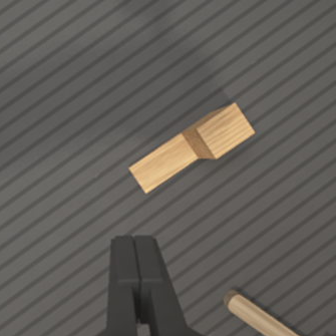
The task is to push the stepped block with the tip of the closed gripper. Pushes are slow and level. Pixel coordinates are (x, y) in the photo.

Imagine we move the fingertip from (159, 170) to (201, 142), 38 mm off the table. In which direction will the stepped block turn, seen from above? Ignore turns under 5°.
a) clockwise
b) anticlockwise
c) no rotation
c

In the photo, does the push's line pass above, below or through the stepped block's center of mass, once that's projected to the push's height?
Through it

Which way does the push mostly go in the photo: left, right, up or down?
right
